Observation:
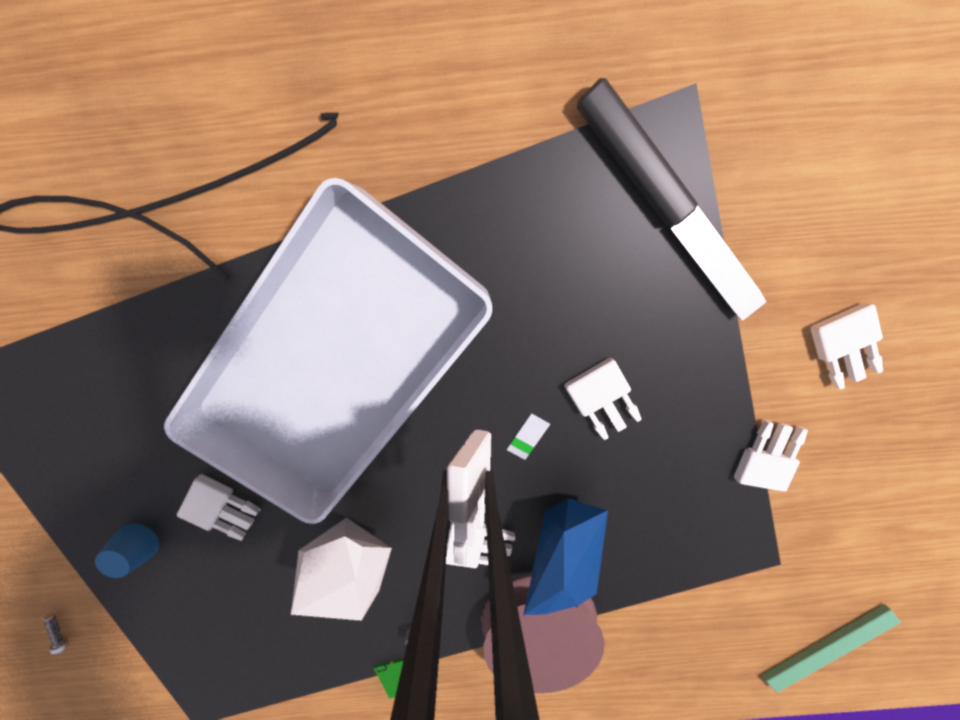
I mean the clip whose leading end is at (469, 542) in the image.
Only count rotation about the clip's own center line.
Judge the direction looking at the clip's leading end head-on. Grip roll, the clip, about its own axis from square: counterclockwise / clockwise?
counterclockwise
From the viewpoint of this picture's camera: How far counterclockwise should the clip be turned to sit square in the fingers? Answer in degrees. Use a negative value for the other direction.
18
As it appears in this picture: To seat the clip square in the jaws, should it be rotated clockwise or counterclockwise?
counterclockwise
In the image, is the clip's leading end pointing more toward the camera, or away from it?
away
